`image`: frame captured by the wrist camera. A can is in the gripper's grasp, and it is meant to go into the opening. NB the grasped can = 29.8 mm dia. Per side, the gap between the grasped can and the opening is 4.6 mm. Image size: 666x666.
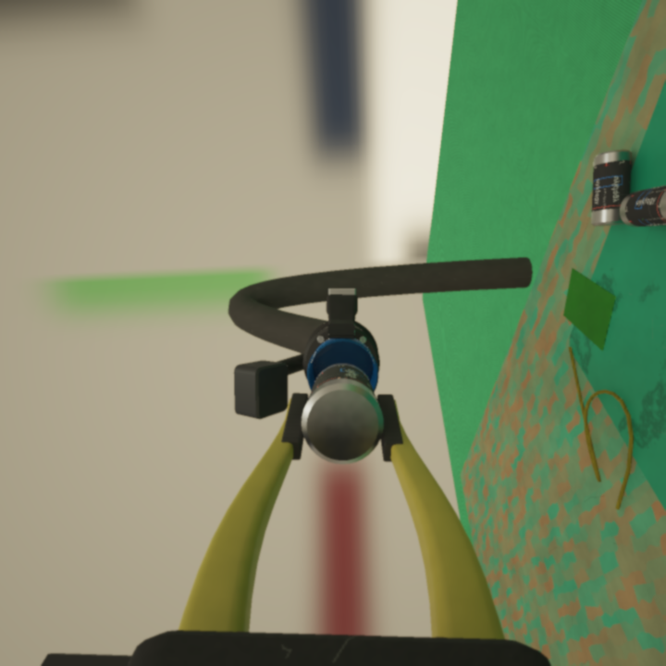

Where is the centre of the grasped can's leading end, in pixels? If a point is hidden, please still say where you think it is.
[342, 391]

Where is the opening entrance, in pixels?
[342, 375]

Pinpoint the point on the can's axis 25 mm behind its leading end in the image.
[342, 402]

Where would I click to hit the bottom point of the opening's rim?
[342, 408]

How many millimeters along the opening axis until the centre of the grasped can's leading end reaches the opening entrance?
Hard to tell from nearly end-on: about 20 to 46 mm. A side view would settle it.

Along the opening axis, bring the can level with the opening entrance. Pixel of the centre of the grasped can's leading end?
[342, 382]

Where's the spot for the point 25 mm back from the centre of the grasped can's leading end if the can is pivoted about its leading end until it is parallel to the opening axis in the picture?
[342, 402]

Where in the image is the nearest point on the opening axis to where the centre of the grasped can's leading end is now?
[342, 383]

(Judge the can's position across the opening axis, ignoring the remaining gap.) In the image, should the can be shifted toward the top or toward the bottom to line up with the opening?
Toward the top

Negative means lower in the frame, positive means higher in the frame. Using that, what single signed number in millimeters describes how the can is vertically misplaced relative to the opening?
-4 mm
